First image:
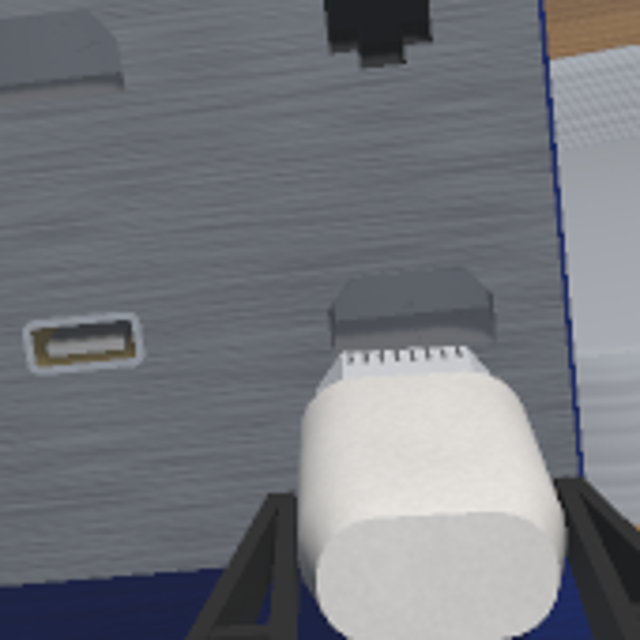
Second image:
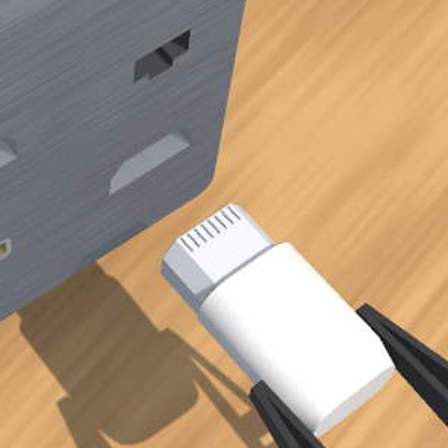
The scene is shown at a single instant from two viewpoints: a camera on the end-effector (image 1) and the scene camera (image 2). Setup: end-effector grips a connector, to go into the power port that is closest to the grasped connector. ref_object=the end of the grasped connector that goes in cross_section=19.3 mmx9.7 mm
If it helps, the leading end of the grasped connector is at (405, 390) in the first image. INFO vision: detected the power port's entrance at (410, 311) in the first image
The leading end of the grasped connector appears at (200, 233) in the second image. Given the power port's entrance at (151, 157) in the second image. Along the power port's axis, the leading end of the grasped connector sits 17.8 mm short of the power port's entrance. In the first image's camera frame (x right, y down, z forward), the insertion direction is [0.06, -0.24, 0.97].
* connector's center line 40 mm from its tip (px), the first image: (434, 562)
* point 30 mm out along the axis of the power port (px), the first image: (419, 417)
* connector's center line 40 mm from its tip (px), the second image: (343, 389)
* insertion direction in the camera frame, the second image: [-0.58, -0.71, 0.40]
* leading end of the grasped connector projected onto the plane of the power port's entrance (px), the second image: (145, 166)
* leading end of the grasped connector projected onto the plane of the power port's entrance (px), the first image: (401, 330)
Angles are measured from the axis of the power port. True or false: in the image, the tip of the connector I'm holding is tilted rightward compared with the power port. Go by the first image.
False
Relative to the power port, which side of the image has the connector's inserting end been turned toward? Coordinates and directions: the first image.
Left
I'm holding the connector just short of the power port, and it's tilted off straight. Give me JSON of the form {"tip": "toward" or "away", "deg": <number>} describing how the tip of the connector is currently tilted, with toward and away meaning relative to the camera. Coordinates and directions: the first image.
{"tip": "away", "deg": 3}
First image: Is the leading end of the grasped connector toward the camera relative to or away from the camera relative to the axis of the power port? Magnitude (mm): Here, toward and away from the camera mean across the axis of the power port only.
away, 2 mm
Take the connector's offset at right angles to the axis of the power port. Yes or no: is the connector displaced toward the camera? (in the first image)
No
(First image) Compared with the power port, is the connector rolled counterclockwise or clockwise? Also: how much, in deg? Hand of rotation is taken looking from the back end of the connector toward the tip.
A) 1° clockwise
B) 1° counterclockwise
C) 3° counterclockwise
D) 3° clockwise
D
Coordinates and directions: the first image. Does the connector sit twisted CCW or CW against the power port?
It sits twisted 3° CW.
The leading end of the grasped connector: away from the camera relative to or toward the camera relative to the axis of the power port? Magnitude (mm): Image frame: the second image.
away, 2 mm
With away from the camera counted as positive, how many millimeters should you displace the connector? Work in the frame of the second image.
-2 mm
